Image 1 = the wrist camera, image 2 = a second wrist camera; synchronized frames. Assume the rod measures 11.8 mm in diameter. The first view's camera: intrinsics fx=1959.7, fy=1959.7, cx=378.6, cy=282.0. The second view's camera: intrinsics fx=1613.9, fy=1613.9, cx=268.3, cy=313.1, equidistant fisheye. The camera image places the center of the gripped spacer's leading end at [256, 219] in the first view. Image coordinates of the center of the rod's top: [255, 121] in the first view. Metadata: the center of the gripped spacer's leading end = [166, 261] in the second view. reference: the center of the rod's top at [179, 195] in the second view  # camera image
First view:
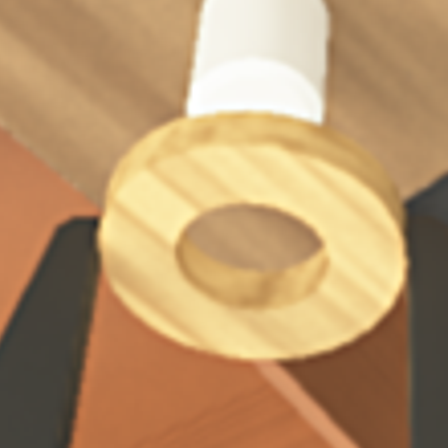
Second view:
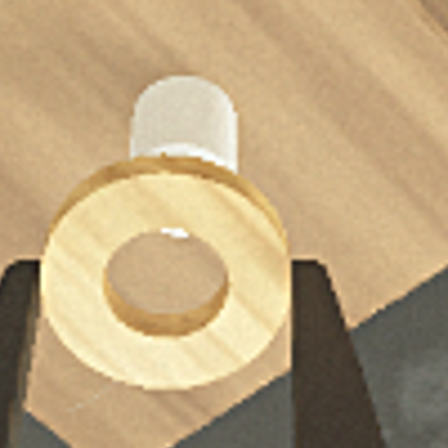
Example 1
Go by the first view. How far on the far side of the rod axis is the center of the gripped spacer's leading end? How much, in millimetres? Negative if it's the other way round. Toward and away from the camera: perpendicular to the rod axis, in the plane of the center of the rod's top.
+0.3

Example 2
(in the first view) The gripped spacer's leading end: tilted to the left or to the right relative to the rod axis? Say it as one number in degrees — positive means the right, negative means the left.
+1.2

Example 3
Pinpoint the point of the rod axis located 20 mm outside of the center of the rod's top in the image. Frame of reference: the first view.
[240, 270]

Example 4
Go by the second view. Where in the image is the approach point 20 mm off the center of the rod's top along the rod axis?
[172, 307]

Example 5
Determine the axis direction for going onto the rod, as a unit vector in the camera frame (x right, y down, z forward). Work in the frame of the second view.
[-0.01, -0.61, 0.79]

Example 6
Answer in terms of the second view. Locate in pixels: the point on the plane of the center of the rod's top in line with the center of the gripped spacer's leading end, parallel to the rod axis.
[171, 191]

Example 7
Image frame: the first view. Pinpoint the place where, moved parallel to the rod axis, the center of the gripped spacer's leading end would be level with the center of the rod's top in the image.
[265, 126]

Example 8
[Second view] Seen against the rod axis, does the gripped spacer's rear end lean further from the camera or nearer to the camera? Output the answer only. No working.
nearer

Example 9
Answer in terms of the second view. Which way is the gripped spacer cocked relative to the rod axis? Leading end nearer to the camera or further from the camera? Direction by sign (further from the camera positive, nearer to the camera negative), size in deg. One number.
+5.2
